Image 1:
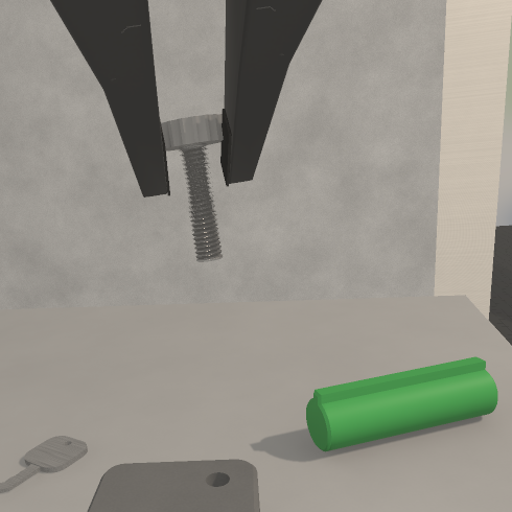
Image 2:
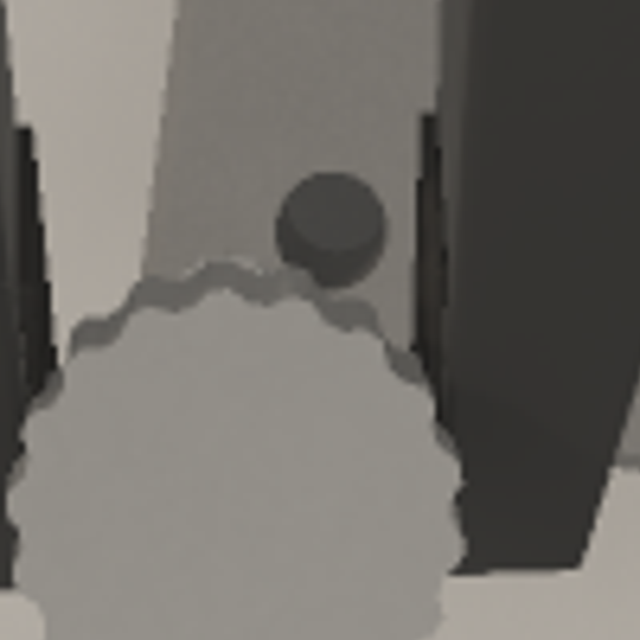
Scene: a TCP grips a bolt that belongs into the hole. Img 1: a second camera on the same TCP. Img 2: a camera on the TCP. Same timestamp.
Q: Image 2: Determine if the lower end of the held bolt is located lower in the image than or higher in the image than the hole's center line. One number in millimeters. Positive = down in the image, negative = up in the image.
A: -4.0
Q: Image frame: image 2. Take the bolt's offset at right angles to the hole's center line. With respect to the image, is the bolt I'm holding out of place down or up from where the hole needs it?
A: up
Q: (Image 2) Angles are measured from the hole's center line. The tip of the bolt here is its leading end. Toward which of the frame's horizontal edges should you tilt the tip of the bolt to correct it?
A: Toward the bottom edge
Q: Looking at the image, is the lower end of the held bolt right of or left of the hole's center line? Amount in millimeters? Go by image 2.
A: 3.6 mm left
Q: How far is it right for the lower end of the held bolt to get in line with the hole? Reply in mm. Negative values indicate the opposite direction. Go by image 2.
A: 3.6
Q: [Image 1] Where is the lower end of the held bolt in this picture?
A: (209, 259)
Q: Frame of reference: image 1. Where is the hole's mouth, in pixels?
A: (217, 479)
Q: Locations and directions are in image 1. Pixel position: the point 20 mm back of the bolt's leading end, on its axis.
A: (199, 188)
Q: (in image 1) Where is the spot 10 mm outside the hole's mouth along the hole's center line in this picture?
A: (215, 453)
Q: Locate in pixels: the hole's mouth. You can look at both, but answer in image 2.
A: (331, 231)
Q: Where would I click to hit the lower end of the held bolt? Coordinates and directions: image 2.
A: (230, 332)
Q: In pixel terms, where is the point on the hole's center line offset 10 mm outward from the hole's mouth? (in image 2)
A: (328, 249)
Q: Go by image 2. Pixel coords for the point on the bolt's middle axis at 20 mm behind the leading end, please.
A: (232, 424)
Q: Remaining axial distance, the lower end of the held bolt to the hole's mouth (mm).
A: 75.9 mm
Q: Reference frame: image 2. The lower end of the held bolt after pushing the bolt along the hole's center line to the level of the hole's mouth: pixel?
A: (282, 172)
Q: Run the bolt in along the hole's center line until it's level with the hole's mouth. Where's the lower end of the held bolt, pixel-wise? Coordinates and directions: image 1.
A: (229, 485)
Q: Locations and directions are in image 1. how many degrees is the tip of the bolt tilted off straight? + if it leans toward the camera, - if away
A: +3°
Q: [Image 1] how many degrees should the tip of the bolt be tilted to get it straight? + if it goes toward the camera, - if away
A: -3°
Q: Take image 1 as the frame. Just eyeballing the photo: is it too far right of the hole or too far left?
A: It's too far right.
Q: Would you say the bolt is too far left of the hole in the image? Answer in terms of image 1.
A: No
